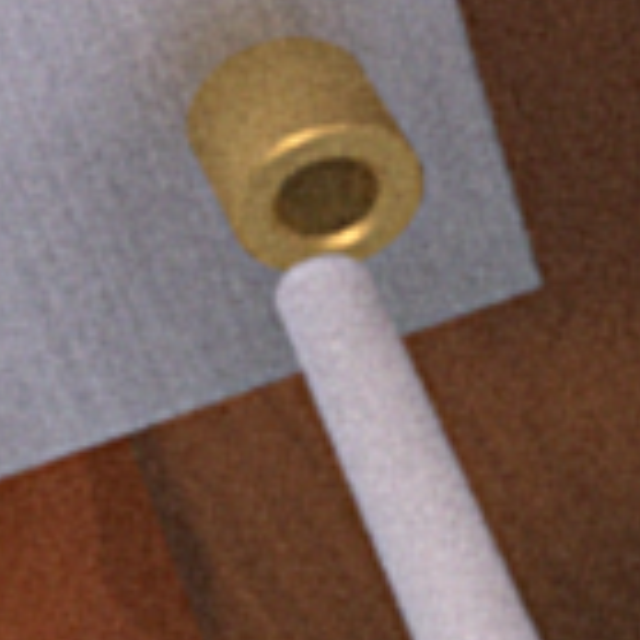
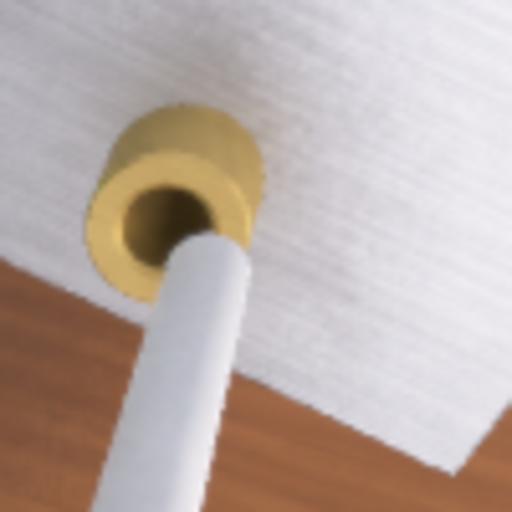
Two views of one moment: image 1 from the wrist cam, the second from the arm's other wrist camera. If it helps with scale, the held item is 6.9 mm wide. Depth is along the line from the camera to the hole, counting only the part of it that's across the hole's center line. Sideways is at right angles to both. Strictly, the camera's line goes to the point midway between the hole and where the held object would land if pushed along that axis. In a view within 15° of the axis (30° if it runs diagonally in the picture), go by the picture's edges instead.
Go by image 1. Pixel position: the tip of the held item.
(323,290)
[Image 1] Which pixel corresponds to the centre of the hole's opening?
(329,203)
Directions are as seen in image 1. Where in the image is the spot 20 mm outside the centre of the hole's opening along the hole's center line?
(431,381)
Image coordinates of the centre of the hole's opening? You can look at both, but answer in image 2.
(165,232)
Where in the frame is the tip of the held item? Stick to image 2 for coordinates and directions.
(207,273)
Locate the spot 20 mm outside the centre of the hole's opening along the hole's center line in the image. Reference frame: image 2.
(130,333)
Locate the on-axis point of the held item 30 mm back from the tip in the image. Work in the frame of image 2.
(165,432)
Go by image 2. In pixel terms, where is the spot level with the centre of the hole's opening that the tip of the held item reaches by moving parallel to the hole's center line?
(224,213)
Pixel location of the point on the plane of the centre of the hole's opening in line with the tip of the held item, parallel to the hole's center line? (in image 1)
(267,187)
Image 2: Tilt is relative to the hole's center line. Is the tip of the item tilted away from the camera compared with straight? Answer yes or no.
yes
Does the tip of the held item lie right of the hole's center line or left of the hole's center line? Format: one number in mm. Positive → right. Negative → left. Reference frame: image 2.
4.5
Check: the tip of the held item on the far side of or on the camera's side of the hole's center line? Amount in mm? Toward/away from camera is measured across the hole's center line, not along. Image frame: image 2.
camera's side, 3.0 mm
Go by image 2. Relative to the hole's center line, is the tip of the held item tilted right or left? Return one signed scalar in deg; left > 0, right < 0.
0.6
